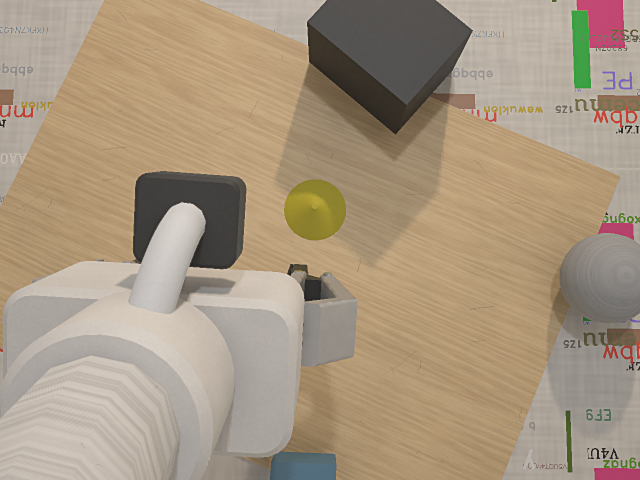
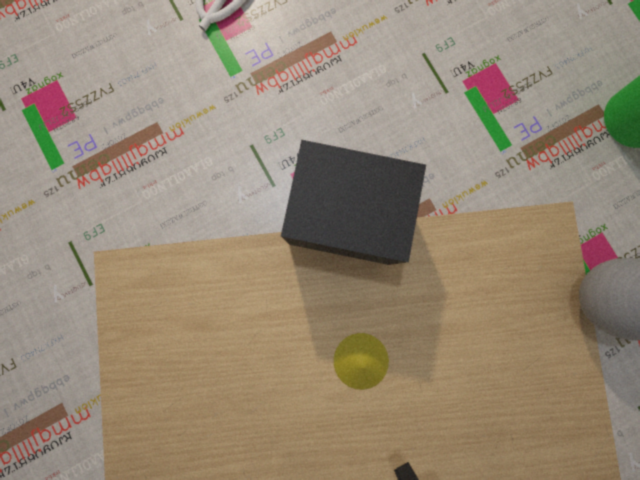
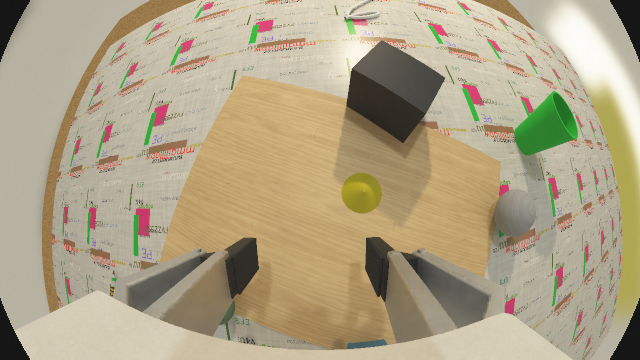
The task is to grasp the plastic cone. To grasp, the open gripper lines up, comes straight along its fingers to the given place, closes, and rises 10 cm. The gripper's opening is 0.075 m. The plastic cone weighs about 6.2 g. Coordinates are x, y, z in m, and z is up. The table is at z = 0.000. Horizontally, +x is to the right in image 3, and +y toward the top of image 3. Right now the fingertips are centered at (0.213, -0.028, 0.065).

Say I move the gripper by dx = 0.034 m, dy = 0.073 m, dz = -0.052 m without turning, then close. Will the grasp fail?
Yes.

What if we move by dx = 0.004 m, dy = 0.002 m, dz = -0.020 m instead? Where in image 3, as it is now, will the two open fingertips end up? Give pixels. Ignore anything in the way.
(270, 249) and (366, 249)

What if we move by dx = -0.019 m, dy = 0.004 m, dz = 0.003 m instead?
(231, 246) and (337, 249)

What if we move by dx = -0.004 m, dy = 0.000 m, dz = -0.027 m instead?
(263, 250) and (354, 251)

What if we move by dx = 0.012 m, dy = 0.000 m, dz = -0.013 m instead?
(278, 253) and (378, 251)

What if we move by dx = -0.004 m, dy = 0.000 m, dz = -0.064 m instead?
(273, 248) and (348, 248)

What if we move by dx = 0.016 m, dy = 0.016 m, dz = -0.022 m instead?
(285, 232) and (379, 230)

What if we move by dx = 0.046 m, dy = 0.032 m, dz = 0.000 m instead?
(323, 210) and (423, 206)

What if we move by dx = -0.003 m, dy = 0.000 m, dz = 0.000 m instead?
(253, 253) and (361, 254)
